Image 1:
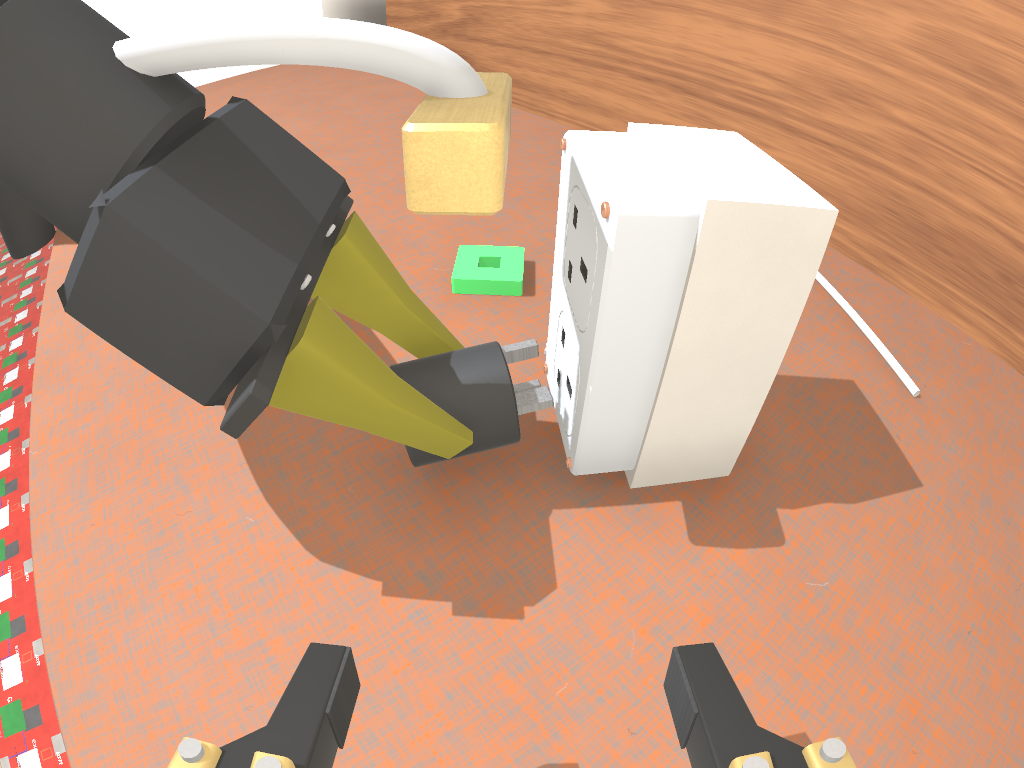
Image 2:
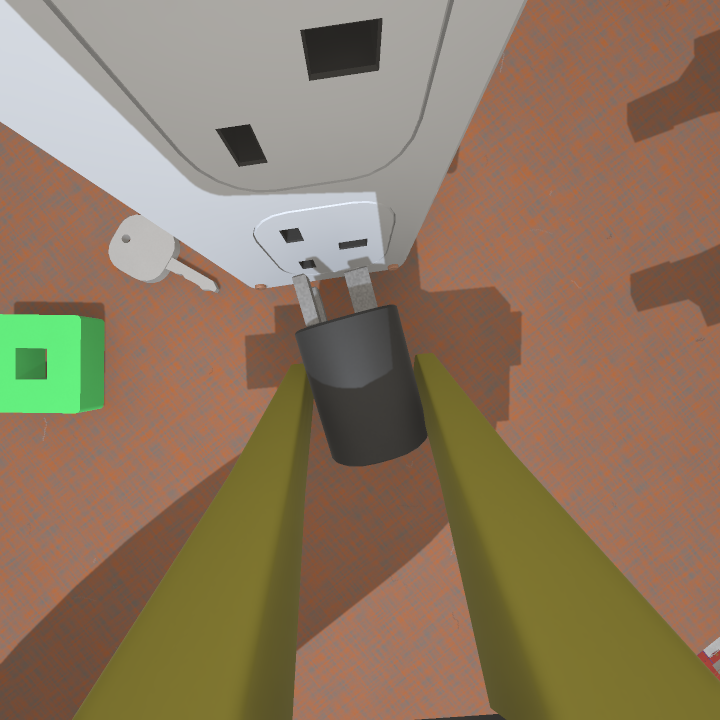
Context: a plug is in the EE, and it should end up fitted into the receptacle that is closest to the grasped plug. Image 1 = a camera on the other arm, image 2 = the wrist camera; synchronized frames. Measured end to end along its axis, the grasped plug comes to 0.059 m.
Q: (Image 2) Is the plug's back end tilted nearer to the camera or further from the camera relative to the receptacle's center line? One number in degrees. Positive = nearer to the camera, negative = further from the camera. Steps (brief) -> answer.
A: Tip at (333,275)
50 mm back along its center line: (372,412)
If it were straight, that would be at (355,420)
The difference has a component of 3.3 px further from the camera
At about 0.64 px/mm, that's 3.3 / 0.64 = 5.2 mm
Its back end leans asin(5.2 / 50) = 6° that way, so its tip points nearer to the camera
Final answer: -6

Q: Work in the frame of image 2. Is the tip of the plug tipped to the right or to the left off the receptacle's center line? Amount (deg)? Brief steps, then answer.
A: Tip at (333,275)
50 mm back along its center line: (372,412)
If it were straight, that would be at (355,420)
The difference has a component of 17.9 px to the right
At about 2.84 px/mm, that's 17.9 / 2.84 = 6.3 mm
Its back end leans asin(6.3 / 50) = 7° that way, so its tip points to the left
Final answer: Left, 7°

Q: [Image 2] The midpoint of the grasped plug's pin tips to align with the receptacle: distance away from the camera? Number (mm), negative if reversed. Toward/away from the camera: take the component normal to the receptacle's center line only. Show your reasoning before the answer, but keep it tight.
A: Image 2: tip at (333,275), receptacle at (330,247)
Image 1: tip at (545,383), receptacle at (565,374)
Let g be the gap along the axis, d the offset away from image 2's camera, and s the offset to the right in image 2
s ≈ -0.1 mm
In image 2 it looks 8.8 mm out along the axis: 0.92 g + 0.4 d = 8.8
In image 1 it looks 3.1 mm across the axis (down is positive): 0.7 d + 0.71 s = 3.1
Solving: g = 7.6 mm, d = 4.5 mm
Final answer: -4.5
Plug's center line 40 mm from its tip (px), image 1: (447,406)
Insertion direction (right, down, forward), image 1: [0.99, -0.07, 0.10]
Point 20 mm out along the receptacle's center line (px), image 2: (339,309)
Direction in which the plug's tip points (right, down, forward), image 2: [-0.27, -0.96, -0.11]
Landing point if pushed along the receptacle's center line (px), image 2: (330,253)
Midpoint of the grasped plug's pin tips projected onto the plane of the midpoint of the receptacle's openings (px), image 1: (564,382)
